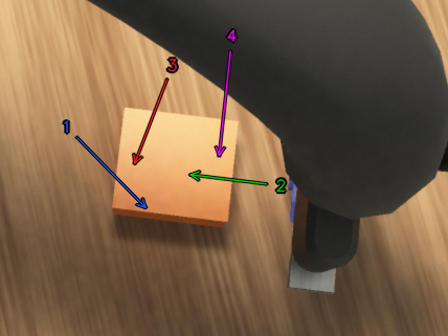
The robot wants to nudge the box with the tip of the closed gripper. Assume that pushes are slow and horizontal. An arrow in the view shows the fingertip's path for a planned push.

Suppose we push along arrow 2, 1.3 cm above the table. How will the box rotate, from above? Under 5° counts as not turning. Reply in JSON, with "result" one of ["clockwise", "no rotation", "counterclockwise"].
{"result": "no rotation"}
